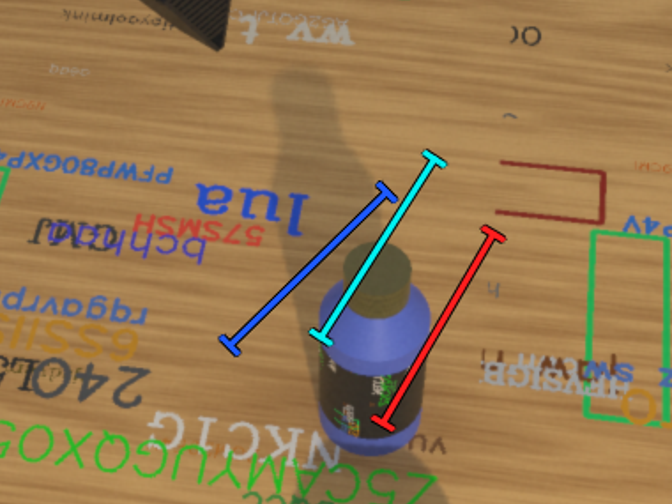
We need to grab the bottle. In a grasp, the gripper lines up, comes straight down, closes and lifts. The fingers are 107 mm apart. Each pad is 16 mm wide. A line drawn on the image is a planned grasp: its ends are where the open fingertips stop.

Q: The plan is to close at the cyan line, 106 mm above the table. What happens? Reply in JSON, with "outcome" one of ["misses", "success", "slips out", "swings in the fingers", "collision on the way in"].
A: {"outcome": "success"}
